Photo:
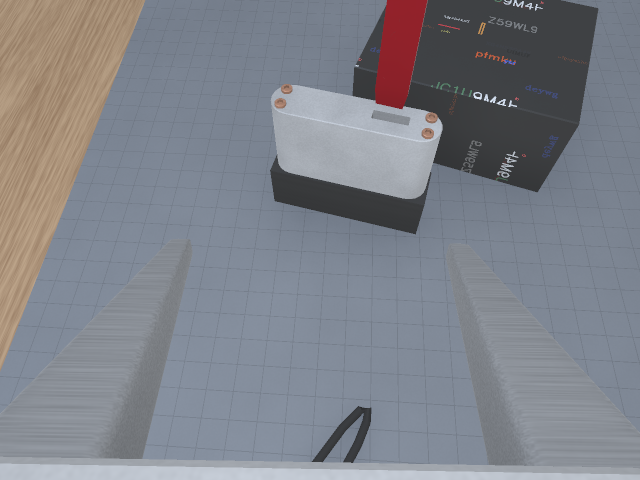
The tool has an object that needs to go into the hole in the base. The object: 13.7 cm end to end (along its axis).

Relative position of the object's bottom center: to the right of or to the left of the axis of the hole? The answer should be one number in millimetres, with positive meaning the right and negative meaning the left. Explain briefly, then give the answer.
Bottom at (389, 105), hole at (390, 117)
Gap along the axis ≈ 3.5 mm
Pushed straight in, it lands at (388, 111)
Its miss has a component of 3.4 px to the left
Scale that way ≈ 2.36 px/mm
Offset = 3.4 / 2.36 = 1.4 mm
=> -1.4
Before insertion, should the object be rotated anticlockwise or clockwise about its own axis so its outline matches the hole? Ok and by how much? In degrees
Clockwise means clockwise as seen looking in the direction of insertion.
1° anticlockwise
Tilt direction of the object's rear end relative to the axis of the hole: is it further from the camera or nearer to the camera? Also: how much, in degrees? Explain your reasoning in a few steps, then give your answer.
Bottom at (389, 105)
30 mm back along its center line: (399, 45)
If it were straight, that would be at (398, 45)
The difference has a component of 0.6 px further from the camera
At about 1.78 px/mm, that's 0.6 / 1.78 = 0.3 mm
Its rear end leans asin(0.3 / 30) = 1° that way, so its bottom points nearer to the camera
=> 1° further
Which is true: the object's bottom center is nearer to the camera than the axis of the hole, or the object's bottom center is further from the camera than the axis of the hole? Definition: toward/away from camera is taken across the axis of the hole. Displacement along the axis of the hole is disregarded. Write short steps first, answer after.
Bottom at (389, 105), hole at (390, 117)
Gap along the axis ≈ 3.5 mm
Pushed straight in, it lands at (388, 111)
Its miss has a component of 5.9 px further from the camera
Scale that way ≈ 1.72 px/mm
Offset = 5.9 / 1.72 = 3.4 mm
=> Further
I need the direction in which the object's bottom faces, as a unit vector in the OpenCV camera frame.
[-0.01, 0.52, 0.86]
